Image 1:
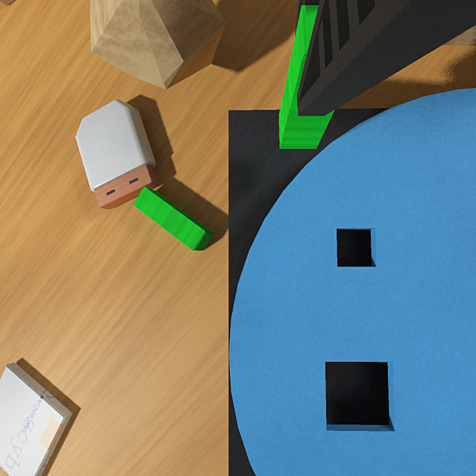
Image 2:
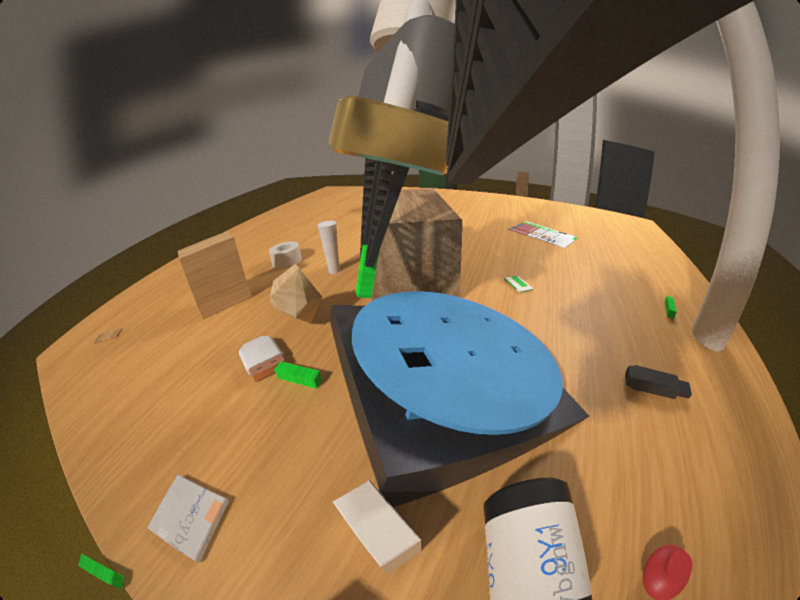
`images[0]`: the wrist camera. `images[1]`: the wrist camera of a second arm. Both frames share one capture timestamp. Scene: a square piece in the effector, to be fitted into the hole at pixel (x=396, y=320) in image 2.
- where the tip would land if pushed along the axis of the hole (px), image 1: (296,134)
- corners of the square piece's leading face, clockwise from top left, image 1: (280,118), (312,118), (313,147), (281,147)
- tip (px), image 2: (363,295)

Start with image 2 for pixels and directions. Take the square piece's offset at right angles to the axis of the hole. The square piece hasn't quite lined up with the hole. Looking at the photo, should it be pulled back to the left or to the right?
It should be pulled back to the right.

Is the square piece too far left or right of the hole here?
left
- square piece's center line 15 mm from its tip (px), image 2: (366,272)
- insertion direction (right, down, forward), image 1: [0.03, 0.06, 1.00]

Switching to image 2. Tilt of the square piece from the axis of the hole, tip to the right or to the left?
right

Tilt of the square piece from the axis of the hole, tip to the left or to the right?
right
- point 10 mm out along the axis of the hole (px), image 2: (399,304)

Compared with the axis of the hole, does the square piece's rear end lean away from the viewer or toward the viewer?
away
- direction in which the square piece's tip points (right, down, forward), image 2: [-0.19, 0.93, 0.31]
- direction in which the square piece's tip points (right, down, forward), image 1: [0.00, 0.21, 0.98]

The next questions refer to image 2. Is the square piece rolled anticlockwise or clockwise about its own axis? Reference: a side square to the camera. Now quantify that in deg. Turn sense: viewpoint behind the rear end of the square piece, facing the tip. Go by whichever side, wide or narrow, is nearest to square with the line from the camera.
Unclear from this view: somewhere between 8° anticlockwise and 40° anticlockwise. I'd look again from closer, or from another side.
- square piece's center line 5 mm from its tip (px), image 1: (300,121)
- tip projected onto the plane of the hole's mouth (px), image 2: (362,296)

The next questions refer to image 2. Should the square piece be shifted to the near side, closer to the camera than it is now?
Yes

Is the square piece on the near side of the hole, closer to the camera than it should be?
No
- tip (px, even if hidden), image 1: (297,133)
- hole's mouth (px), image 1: (356,247)

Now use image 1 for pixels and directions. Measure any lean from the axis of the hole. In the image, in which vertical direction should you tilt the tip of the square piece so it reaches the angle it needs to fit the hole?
Up
